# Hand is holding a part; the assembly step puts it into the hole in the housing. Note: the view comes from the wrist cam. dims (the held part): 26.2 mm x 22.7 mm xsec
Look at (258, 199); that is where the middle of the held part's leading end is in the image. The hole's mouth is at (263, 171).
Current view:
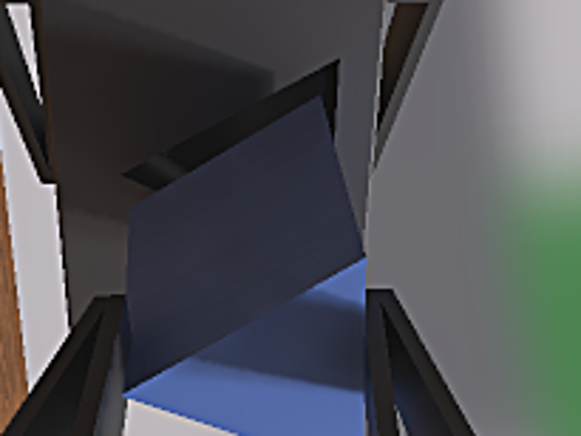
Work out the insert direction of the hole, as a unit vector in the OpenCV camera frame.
[-0.16, -0.56, 0.81]

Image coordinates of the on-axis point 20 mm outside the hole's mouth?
(282, 265)

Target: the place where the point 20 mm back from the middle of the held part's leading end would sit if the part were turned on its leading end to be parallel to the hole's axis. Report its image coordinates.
(276, 298)

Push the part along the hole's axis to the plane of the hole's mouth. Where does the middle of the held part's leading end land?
(256, 188)

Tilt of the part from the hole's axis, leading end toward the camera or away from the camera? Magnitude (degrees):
Away, 2.1°

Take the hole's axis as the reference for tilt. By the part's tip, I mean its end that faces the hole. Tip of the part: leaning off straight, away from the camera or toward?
Away

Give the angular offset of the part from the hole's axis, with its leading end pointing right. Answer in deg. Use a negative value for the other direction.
1.1

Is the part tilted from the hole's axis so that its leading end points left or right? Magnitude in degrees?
Right, 1.1°

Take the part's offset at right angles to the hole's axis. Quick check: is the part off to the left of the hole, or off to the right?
It's off to the left.

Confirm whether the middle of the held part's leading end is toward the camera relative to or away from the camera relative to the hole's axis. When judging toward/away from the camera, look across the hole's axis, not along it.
Away

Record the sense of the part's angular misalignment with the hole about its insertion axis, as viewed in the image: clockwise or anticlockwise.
anticlockwise

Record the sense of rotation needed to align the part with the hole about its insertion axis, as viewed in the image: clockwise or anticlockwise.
clockwise

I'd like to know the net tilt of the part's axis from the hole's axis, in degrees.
2.3°
